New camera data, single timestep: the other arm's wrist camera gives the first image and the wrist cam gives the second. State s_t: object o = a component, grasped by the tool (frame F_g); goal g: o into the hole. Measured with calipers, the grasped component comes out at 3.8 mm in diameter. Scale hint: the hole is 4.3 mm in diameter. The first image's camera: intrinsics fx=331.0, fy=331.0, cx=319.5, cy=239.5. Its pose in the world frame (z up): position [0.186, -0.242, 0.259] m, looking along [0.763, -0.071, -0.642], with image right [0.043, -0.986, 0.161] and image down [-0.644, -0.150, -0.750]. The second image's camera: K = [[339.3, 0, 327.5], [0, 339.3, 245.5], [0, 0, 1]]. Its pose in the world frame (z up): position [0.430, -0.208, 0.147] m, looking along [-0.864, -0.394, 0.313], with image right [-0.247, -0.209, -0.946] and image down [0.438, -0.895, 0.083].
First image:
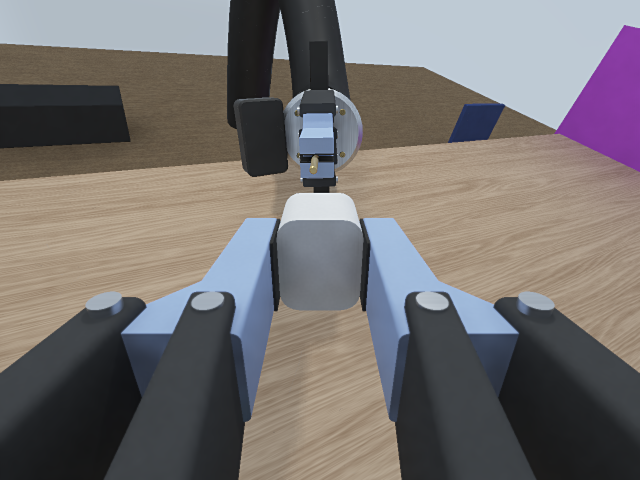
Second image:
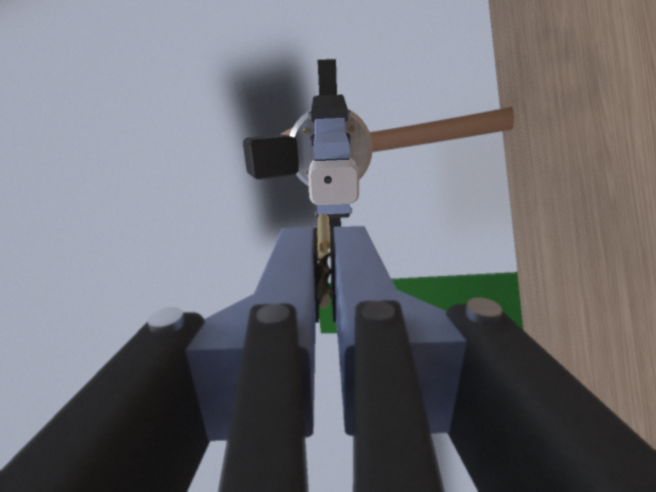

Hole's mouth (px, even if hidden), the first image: [310, 222]
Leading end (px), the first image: [313, 170]
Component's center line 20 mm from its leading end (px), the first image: [314, 161]
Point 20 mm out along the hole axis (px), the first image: [311, 201]
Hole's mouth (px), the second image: [327, 179]
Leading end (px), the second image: [323, 218]
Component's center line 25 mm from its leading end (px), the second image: [324, 249]
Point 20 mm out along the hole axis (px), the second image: [328, 189]
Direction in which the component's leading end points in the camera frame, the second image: [-0.02, -0.42, 0.91]
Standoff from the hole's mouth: 59.2 mm
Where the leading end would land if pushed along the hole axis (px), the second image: [324, 180]
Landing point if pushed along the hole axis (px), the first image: [309, 216]
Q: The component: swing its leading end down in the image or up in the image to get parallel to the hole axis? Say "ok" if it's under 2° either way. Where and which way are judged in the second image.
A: ok
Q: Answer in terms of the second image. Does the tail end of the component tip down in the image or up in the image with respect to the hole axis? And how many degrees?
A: Down, 0.9°
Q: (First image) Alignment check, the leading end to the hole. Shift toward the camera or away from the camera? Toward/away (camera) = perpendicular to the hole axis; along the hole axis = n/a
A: Away
